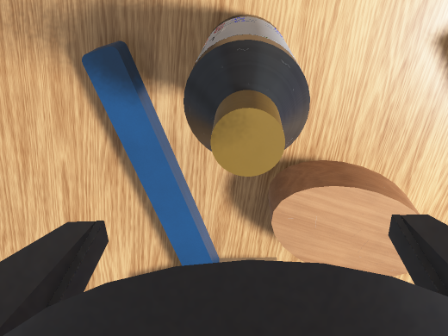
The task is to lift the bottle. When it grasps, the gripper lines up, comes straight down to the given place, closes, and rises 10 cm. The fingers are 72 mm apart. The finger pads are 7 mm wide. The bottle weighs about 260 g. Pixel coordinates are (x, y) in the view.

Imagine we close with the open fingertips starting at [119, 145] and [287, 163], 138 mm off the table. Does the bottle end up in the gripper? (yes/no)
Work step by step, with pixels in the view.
Way in: clear.
The fingers overlap it by 18 mm from their tips.
They only catch its edge, so the first finger pushes it aside.
Answer: no
